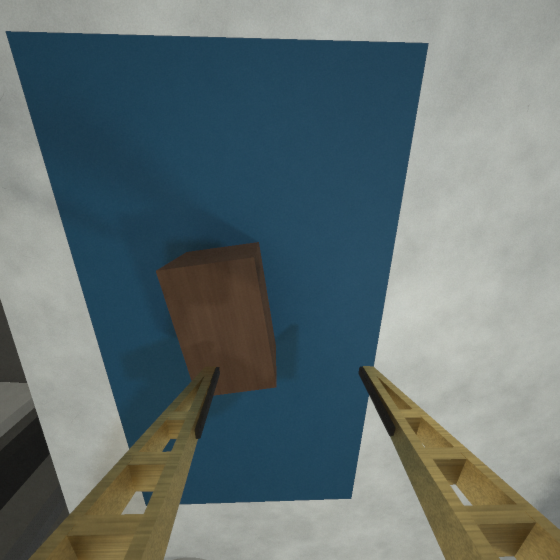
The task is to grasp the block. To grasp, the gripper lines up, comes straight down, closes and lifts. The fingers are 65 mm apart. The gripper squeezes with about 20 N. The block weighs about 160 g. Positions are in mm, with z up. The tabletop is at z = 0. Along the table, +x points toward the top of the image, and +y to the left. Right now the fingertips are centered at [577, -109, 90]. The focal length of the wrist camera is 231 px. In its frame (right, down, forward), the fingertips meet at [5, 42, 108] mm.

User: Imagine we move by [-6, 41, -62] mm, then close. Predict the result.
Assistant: It's held firmly, and lifts cleanly.

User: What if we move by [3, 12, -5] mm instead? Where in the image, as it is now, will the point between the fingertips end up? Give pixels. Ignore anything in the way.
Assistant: [265, 357]

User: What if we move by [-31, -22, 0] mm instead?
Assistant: [332, 418]

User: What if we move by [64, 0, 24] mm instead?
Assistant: [299, 242]

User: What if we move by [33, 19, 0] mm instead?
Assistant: [245, 306]
